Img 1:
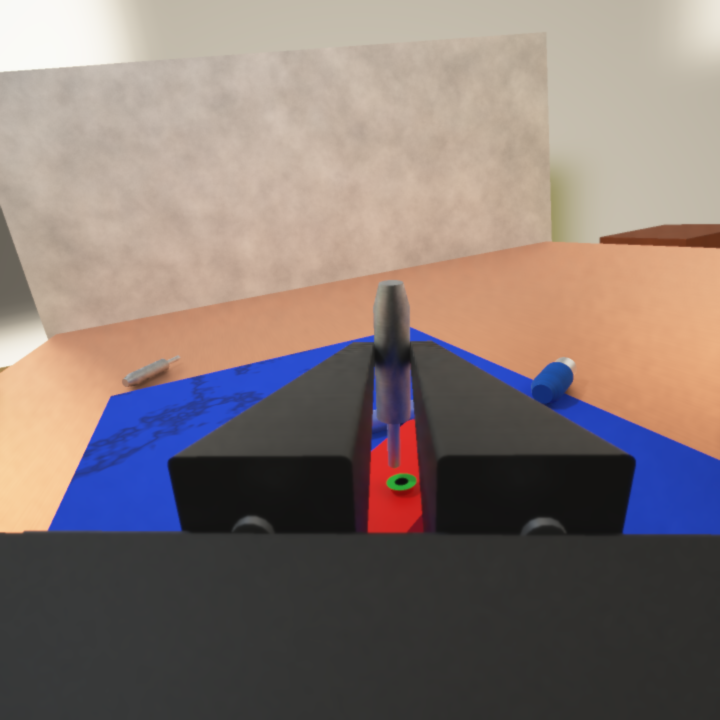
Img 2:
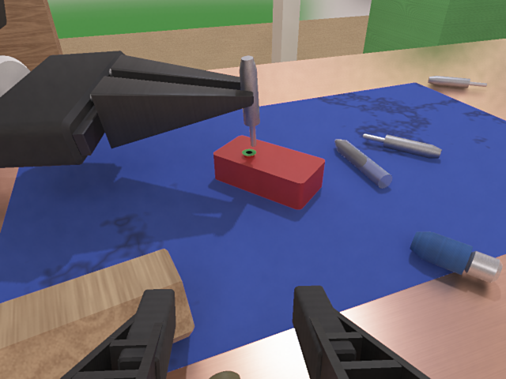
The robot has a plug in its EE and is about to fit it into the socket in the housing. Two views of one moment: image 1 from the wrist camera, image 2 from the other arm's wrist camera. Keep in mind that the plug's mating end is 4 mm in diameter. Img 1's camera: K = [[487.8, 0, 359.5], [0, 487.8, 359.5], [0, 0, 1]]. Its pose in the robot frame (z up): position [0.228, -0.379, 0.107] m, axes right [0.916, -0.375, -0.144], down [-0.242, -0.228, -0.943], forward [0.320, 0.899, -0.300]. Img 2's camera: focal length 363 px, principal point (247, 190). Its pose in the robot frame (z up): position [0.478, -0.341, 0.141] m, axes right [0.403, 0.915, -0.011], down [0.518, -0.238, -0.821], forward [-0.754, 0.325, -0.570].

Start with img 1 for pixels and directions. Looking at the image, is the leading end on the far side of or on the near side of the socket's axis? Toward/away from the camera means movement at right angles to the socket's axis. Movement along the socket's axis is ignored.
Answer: far side
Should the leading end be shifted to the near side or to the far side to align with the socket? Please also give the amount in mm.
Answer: 3.2 mm to the near side
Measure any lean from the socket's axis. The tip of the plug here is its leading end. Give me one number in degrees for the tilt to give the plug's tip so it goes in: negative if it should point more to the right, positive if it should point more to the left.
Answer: -6°
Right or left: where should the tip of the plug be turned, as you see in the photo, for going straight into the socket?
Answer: right
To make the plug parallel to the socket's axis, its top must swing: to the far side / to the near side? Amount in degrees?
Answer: 4° to the far side
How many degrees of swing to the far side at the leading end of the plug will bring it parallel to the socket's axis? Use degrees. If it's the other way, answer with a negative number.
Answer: -4
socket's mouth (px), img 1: (401, 481)
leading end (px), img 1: (394, 465)
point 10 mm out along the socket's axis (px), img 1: (397, 453)
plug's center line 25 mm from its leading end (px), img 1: (393, 395)
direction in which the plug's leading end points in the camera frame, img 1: [0.04, 0.93, 0.36]
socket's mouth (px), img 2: (249, 152)
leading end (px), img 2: (253, 145)
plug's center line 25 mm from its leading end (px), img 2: (251, 112)
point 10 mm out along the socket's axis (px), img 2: (249, 139)
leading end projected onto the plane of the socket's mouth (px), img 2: (253, 151)
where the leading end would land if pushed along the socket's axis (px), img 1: (395, 476)
